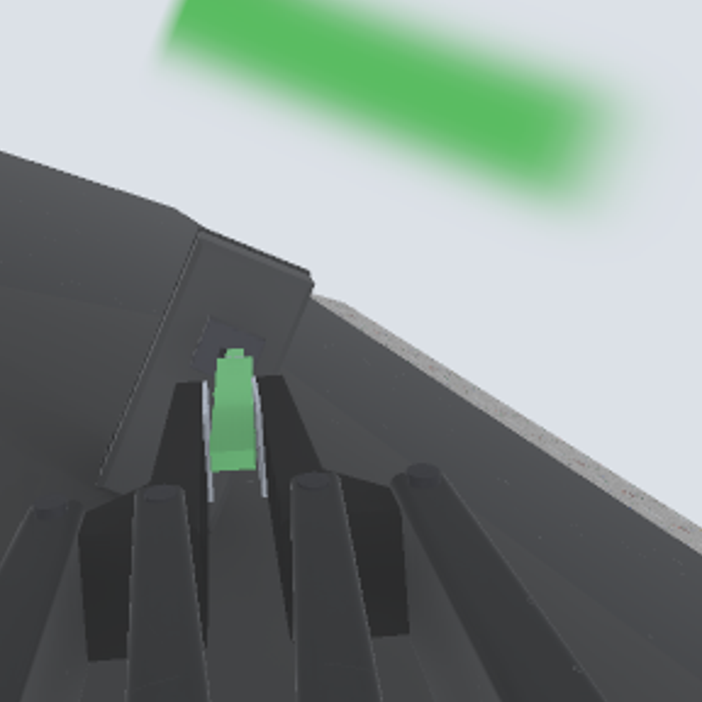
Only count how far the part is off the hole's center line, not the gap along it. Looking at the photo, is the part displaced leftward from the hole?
No

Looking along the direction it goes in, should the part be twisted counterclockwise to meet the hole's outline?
No.

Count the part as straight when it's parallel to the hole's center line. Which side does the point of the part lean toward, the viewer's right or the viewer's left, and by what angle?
The viewer's right, 2.2°

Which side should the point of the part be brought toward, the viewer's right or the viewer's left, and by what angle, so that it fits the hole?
The viewer's left, 2.2°

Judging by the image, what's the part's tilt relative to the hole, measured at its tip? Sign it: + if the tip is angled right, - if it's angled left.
2.2°

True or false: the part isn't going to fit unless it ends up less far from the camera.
False

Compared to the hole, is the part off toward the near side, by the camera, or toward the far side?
Toward the near side, 3 mm.

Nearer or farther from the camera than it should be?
nearer
